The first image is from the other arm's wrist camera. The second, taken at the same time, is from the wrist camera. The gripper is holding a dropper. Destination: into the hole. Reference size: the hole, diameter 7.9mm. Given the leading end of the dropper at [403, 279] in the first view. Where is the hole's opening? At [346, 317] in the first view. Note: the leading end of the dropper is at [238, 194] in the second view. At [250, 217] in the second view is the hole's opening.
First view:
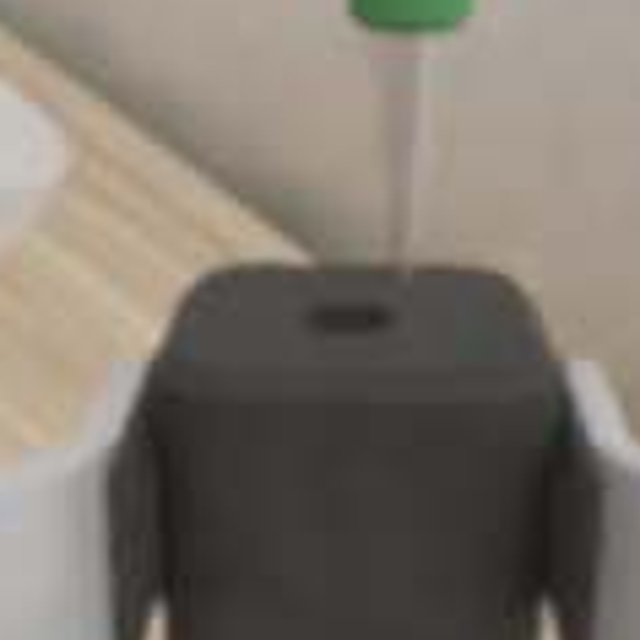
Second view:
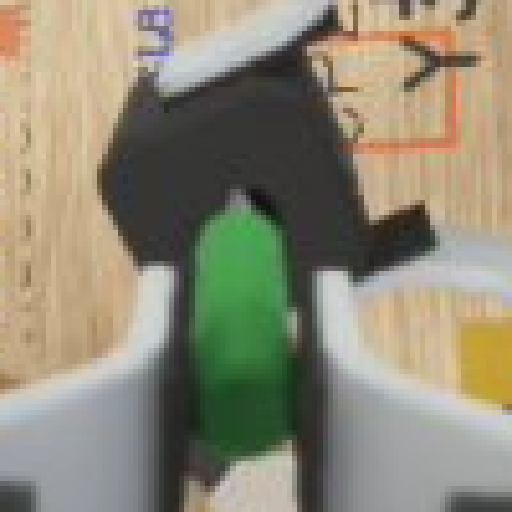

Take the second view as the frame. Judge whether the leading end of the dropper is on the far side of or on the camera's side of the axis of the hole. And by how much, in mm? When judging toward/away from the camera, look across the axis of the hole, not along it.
4.2 mm to the camera's side
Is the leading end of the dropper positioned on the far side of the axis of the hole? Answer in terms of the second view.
no
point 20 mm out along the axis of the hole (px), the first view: [349, 71]
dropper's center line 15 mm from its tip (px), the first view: [407, 94]
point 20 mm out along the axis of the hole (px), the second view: [249, 271]
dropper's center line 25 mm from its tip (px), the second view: [239, 260]
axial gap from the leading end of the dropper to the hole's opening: 3.4 mm
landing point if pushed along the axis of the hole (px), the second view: [238, 187]
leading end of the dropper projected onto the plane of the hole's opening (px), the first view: [402, 320]
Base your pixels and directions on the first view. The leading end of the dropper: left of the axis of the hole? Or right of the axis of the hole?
right
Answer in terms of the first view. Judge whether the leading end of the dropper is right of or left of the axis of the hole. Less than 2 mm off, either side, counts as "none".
right
